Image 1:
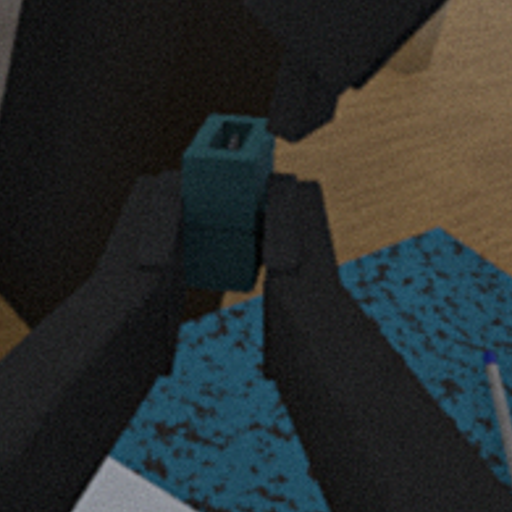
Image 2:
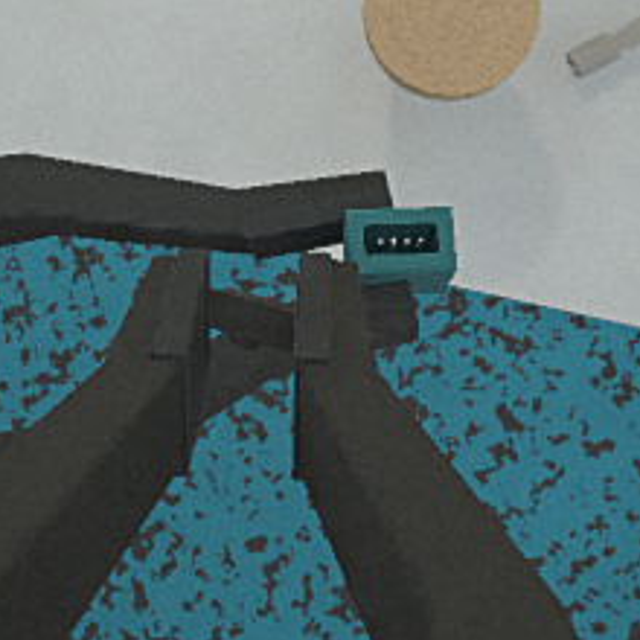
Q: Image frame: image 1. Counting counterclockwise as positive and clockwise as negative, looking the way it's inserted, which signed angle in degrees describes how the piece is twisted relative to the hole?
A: -18.0°
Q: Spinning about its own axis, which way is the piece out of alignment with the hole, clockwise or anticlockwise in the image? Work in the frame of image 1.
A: It's out clockwise.
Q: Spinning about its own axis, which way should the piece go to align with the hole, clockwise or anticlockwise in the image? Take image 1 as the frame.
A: It should go anticlockwise.
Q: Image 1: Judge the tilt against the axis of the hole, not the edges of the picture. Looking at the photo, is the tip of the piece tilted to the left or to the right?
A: To the left.
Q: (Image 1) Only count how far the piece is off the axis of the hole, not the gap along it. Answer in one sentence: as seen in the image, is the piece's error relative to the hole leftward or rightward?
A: Its error is rightward.
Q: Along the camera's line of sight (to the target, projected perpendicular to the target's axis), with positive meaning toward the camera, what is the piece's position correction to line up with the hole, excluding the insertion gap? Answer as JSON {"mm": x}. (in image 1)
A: {"mm": -28}
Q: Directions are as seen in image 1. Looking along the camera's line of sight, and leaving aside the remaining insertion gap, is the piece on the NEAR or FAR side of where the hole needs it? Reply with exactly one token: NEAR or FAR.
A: NEAR
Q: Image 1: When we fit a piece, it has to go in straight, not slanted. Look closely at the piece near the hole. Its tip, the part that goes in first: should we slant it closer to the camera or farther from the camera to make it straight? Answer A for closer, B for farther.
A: A
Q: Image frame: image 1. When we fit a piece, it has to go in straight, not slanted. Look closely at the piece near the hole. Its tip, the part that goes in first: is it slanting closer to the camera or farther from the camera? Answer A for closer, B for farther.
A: B
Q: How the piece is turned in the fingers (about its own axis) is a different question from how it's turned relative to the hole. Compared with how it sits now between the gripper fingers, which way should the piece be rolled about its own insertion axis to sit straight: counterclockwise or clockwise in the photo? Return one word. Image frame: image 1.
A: counterclockwise
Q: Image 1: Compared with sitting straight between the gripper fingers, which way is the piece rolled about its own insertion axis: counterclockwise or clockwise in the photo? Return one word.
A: clockwise
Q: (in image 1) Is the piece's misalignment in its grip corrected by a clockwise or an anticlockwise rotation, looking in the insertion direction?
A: Anticlockwise
